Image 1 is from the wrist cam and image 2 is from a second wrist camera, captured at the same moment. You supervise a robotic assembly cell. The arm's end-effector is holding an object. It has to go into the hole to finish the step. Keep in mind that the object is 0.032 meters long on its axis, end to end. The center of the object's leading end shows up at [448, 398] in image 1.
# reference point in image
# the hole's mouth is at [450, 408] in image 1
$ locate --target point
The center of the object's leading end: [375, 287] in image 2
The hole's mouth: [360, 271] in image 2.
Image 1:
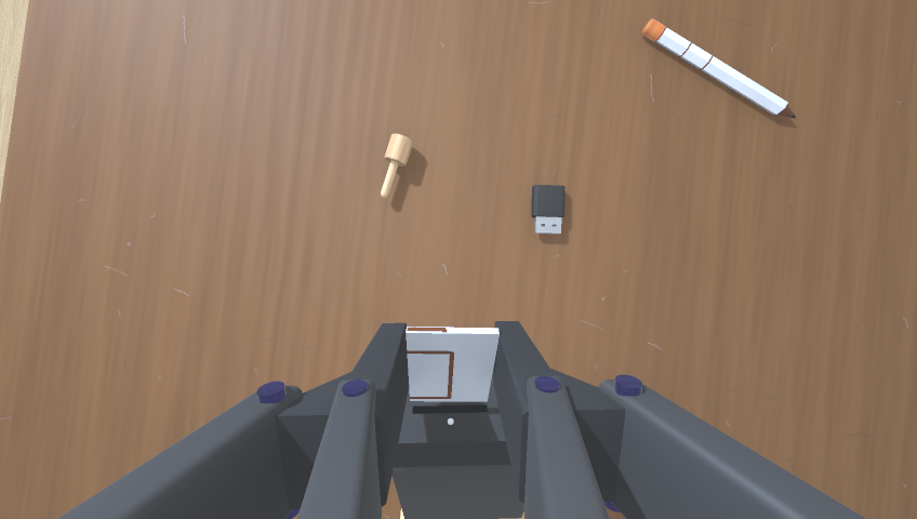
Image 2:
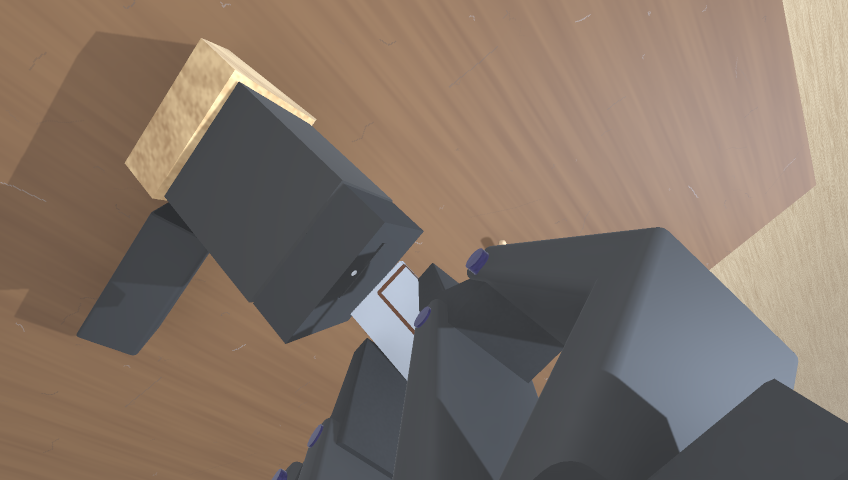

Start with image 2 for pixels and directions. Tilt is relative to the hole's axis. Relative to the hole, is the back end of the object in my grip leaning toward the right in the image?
No
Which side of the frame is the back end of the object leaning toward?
Left
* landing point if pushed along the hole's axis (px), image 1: [449, 410]
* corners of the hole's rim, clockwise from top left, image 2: [382, 243], [385, 243], [340, 298], [336, 299]
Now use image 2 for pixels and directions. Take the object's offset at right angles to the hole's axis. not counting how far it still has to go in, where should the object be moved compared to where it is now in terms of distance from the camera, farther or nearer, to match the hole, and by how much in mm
farther, 1 mm
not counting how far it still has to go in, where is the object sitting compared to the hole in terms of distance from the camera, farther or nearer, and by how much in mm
nearer, 1 mm
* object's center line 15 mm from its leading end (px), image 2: [407, 323]
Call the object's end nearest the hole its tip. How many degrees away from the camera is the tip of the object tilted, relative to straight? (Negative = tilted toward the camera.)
-2°
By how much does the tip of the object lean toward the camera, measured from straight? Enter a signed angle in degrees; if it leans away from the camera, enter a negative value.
2°
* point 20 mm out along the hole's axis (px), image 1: [449, 373]
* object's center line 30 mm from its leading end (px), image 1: [452, 335]
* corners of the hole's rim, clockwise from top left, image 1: [413, 405], [487, 404], [487, 411], [412, 413]
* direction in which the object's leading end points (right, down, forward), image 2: [-0.68, -0.69, 0.23]
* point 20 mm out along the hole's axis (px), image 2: [403, 316]
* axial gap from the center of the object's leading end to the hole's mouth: 8 mm
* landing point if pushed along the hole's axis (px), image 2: [360, 271]
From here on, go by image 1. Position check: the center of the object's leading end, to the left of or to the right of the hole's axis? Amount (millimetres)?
0 mm
